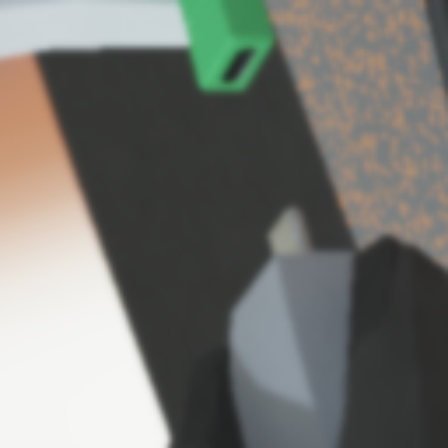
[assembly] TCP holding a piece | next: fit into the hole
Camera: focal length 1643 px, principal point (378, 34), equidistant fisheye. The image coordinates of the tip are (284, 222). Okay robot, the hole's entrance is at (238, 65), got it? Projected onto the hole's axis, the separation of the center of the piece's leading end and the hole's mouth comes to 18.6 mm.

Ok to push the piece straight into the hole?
Yes. It's lined up and straight, so guide it straight in.
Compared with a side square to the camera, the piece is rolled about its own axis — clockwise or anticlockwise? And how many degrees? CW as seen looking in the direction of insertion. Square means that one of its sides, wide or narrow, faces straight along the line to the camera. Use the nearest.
Unclear from this view: probably between 43 deg clockwise and 14 deg clockwise. A closer look or another angle would help.
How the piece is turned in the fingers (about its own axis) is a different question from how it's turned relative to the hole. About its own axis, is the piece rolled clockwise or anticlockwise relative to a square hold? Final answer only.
Anticlockwise
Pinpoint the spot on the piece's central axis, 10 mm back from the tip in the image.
(311, 313)
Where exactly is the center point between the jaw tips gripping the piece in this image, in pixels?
(316, 322)
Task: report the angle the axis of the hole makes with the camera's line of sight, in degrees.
57
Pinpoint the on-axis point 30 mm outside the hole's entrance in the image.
(316, 326)
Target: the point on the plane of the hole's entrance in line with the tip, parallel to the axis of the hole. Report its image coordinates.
(238, 66)
